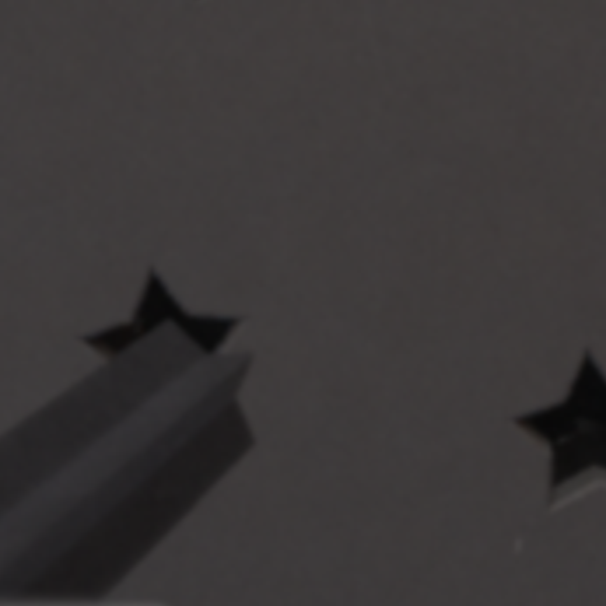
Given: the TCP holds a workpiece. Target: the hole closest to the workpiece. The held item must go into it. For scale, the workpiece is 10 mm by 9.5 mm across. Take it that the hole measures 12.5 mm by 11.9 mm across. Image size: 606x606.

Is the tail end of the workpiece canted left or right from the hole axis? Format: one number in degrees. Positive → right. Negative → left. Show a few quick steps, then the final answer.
Tip at [194, 394]
30 mm back along its center line: [49, 515]
If it were straight, that would be at [161, 538]
The difference has a component of 112.5 px left
At about 18.51 px/mm, that's 112.5 / 18.51 = 6.1 mm
Its tail end leans asin(6.1 / 30) = 12° that way, so its tip points right
So: -12

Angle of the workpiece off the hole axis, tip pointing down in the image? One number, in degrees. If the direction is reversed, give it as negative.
2

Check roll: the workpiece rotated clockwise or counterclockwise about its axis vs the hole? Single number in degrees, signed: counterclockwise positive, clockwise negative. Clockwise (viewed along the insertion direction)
11

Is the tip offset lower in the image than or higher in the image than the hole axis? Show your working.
Tip at [194, 394], hole at [165, 356]
Gap along the axis ≈ 22.7 mm
Pushed straight in, it lands at [211, 317]
Its miss has a component of 39.0 px up in the image
Scale that way ≈ 12.8 px/mm
Offset = 39.0 / 12.8 = 3.0 mm
So: Higher
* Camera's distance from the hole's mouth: 17.3 cm
